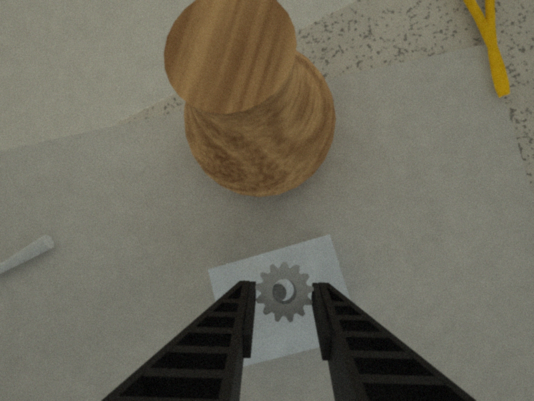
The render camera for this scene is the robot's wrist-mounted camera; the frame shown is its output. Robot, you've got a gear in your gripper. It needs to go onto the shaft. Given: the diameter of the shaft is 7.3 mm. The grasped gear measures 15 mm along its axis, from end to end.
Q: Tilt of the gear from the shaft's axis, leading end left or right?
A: left
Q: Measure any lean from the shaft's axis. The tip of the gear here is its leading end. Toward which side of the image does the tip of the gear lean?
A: Left
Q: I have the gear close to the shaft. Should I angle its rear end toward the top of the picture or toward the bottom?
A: Bottom
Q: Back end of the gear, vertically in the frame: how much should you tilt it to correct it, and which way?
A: 4.2°, down
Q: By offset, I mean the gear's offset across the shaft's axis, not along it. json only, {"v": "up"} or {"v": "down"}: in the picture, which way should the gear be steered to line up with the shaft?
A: {"v": "down"}
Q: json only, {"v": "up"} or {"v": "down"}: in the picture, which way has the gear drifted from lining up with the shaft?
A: {"v": "up"}
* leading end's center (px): x=282, y=289
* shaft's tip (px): x=277, y=292
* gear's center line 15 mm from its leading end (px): x=284, y=291
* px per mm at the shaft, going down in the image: 2.4
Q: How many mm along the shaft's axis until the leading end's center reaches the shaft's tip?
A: Hard to tell when looking along the axis: roughly 0 to 15 mm. A look from the side would help.
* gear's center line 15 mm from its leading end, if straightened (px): x=279, y=294
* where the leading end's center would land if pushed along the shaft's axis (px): x=283, y=289
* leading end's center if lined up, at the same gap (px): x=277, y=293
